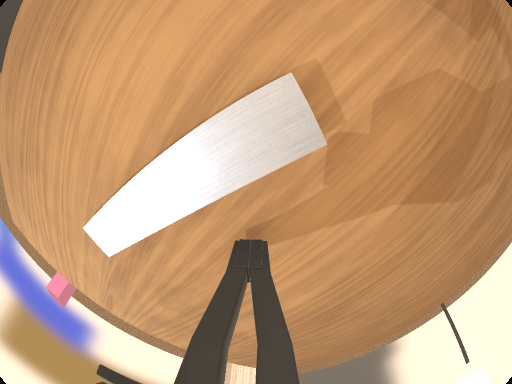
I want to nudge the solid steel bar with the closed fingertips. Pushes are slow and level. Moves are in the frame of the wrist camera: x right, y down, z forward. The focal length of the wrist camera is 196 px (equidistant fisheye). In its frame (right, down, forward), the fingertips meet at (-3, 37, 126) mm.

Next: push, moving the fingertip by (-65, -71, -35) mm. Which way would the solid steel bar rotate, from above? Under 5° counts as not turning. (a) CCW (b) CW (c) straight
a

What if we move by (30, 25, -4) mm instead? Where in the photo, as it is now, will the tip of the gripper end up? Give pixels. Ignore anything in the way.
(295, 283)

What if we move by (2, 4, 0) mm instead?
(254, 253)
